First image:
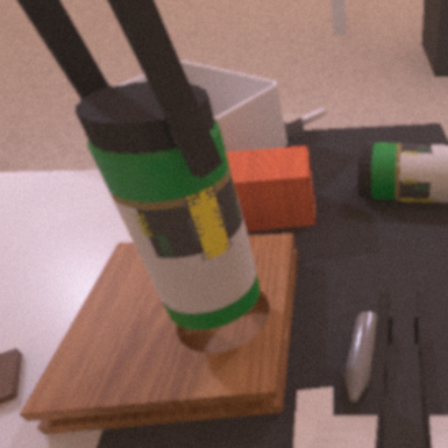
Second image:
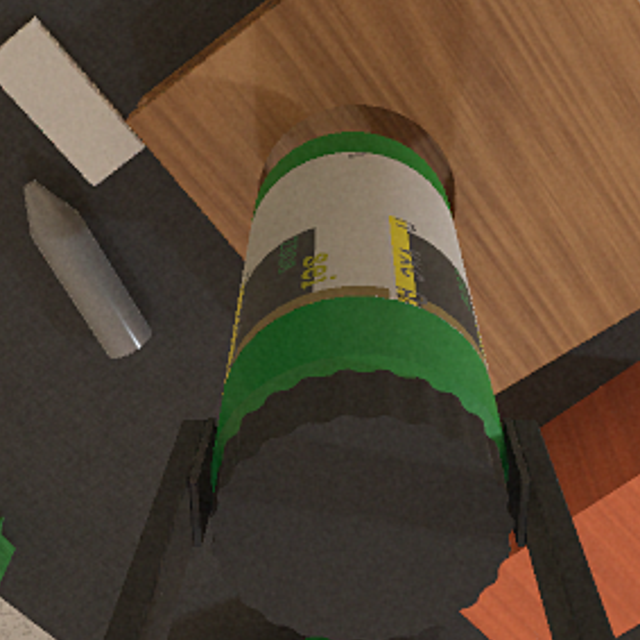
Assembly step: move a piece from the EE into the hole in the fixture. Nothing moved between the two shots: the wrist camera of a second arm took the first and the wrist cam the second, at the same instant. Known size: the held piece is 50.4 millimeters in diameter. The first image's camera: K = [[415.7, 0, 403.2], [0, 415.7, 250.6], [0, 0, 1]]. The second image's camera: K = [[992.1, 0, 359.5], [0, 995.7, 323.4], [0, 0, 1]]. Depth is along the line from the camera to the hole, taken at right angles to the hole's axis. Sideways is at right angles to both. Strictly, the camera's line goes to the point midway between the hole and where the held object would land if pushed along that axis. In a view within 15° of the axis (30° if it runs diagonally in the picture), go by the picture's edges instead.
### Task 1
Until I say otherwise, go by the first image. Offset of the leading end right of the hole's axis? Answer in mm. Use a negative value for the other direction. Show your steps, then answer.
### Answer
Leading end at [215, 298], hole at [224, 315]
Gap along the axis ≈ 18.3 mm
Pushed straight in, it lands at [223, 317]
Its miss has a component of 1.4 px left
Scale that way ≈ 1.8 px/mm
Offset = 1.4 / 1.8 = 0.8 mm
Answer: -0.8

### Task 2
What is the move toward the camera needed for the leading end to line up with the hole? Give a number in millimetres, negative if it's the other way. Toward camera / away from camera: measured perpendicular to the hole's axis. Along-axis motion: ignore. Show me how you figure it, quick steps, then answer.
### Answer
The first image: leading end at [215, 298], hole at [224, 315]
The second image: leading end at [351, 222], hole at [357, 202]
Let g be the gap along the axis, d the offset away from the first image's camera, and s the offset to the right in the first image
s ≈ -0.8 mm
In the first image it looks 11.0 mm out along the axis: 0.68 g + 0.73 d = 11.0
In the second image it looks -1.3 mm across the axis (right is positive): 0.89 d - 0.46 s = -1.3
Solving: g = 18.2 mm, d = -1.9 mm
Answer: -1.9

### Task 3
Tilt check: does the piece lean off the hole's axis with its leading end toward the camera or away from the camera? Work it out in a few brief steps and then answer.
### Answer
If it were straight, the piece would be seen about 45° from end-on
It's seen about 47° from end-on
Its back end leans 47 - 45 = 2° away from the camera, so its leading end points toward the camera
Answer: Toward

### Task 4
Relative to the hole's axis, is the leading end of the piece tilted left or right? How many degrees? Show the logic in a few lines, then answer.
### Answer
Leading end at [215, 298]
50 mm back along its center line: [190, 229]
If it were straight, that would be at [187, 232]
The difference has a component of 4.2 px right
At about 2.2 px/mm, that's 4.2 / 2.2 = 1.9 mm
Its back end leans asin(1.9 / 50) = 2° that way, so its leading end points left
Answer: Left, 2 degrees

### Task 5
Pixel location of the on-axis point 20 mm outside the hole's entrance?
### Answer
[215, 293]

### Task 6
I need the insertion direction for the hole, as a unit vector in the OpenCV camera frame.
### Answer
[-0.03, 0.73, 0.68]

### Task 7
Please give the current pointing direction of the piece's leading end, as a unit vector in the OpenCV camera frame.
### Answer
[-0.04, 0.77, 0.64]

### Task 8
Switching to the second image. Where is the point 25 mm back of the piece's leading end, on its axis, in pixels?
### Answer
[353, 268]

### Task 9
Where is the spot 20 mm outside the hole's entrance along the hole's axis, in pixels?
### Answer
[357, 231]

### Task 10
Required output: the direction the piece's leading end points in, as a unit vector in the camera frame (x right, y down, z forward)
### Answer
[-0.02, -0.52, 0.86]

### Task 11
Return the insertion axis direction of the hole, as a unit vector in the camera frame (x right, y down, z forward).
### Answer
[0.00, -0.47, 0.88]

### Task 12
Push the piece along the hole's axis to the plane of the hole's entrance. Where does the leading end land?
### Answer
[352, 197]
